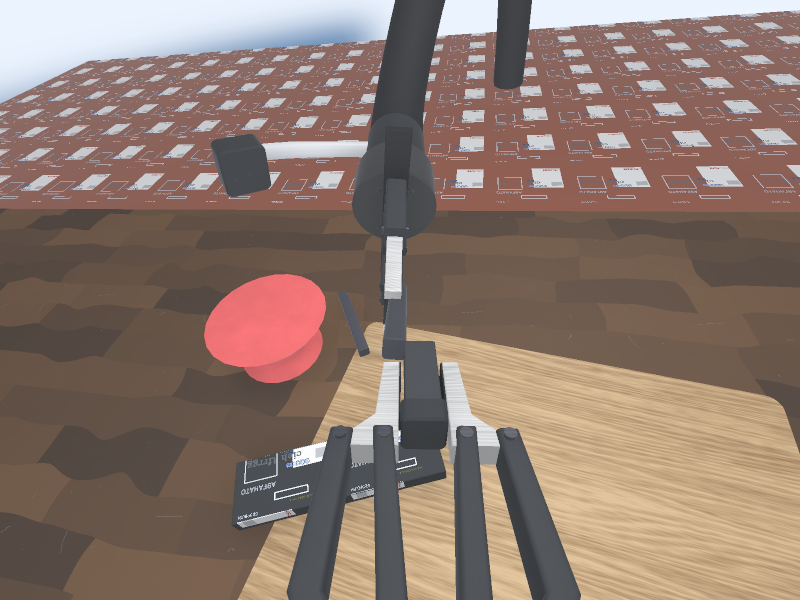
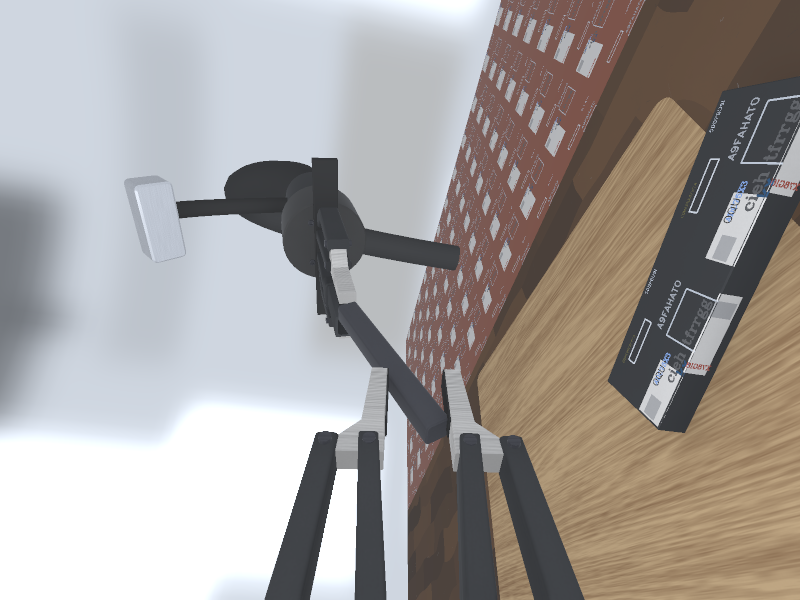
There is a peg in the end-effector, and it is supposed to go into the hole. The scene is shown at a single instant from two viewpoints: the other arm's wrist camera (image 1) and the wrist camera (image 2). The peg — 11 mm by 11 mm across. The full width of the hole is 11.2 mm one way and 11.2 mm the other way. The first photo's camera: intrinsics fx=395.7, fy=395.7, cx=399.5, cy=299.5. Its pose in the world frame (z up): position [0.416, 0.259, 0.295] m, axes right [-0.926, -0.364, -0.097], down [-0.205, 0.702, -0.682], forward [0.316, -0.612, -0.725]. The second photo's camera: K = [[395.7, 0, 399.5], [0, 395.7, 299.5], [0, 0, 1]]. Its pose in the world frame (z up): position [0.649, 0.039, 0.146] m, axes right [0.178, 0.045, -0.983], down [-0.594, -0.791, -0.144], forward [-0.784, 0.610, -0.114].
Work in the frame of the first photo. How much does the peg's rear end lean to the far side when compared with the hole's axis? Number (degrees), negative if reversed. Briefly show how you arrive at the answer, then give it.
Tip at x=394, y=349
50 mm back along its center line: x=396, y=311
If it were straight, that would be at x=395, y=292
The difference has a component of 17.4 px to the far side
At about 1.47 px/mm, that's 17.4 / 1.47 = 11.8 mm
Its rear end leans asin(11.8 / 50) = 14° that way, so its tip points to the near side
Answer: 14
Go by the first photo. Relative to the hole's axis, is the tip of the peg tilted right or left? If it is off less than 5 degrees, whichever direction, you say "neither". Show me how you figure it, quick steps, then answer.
Tip at x=394, y=349
50 mm back along its center line: x=396, y=311
If it were straight, that would be at x=395, y=292
The difference has a component of 1.1 px right
At about 1.75 px/mm, that's 1.1 / 1.75 = 0.6 mm
Its rear end leans asin(0.6 / 50) = 1° that way, so its tip points left
Answer: neither
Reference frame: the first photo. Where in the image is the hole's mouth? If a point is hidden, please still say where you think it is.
x=419, y=353
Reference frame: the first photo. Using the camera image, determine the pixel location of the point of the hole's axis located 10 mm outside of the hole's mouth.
x=418, y=339
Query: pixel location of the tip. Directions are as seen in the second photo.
x=347, y=311
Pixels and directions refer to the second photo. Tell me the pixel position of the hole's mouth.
x=347, y=326
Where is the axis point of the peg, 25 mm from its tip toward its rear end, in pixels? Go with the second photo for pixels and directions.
x=366, y=337
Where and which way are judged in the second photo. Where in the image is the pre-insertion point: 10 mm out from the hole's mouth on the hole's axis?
x=350, y=336
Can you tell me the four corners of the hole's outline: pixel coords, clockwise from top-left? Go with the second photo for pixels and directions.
x=337, y=318, x=357, y=317, x=357, y=333, x=337, y=335
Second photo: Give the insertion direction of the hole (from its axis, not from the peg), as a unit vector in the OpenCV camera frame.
[-0.27, -0.52, 0.81]
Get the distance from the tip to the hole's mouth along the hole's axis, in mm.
1.8
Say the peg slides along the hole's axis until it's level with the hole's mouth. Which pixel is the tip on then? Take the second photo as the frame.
x=346, y=309
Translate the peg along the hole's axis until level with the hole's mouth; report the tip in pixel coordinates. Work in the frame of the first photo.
x=393, y=351
